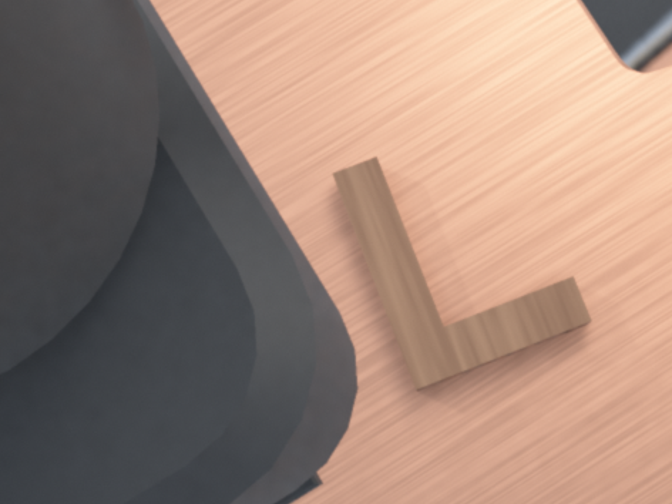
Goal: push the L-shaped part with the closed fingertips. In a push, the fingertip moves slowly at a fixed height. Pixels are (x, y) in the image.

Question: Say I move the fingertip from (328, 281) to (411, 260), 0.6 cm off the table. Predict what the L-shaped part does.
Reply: It slides, and turns clockwise by about 15° (seen from above).
